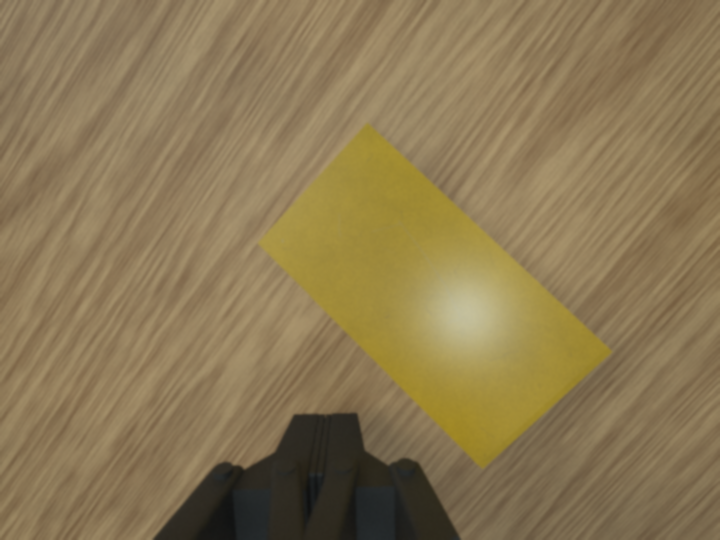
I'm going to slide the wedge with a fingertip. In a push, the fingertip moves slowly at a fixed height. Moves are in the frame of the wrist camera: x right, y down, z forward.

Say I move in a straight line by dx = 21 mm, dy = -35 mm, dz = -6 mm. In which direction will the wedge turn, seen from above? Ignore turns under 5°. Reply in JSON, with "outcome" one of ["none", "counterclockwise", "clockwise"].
{"outcome": "clockwise"}

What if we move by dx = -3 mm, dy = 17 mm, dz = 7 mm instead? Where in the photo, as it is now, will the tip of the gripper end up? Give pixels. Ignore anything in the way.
(318, 481)
